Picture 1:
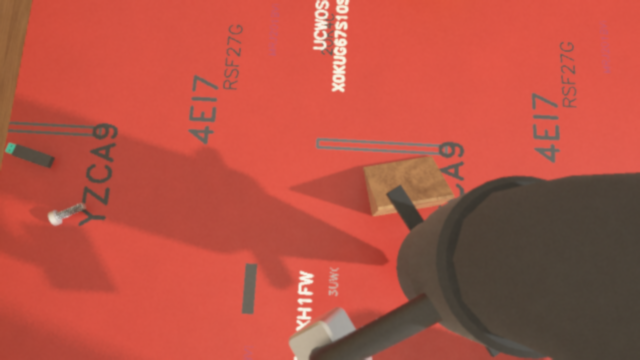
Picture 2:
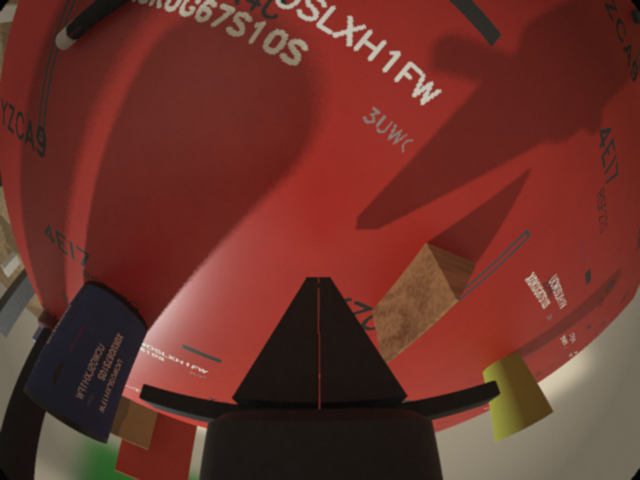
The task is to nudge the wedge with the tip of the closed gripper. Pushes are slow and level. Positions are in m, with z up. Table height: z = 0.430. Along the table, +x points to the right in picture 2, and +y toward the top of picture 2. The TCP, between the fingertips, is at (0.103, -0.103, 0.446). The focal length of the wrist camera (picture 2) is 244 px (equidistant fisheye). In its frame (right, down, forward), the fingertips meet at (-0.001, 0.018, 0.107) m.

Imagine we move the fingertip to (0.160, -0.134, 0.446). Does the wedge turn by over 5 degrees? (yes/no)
yes

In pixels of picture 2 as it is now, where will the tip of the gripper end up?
(420, 316)

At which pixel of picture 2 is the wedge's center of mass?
(422, 303)

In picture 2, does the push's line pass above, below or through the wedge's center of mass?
Below it

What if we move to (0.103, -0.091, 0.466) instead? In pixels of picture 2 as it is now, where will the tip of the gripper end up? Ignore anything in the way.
(318, 298)

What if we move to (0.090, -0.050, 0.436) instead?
(283, 156)

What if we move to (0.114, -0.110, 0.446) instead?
(343, 290)

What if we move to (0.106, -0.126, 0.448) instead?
(325, 316)

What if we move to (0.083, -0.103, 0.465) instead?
(269, 316)
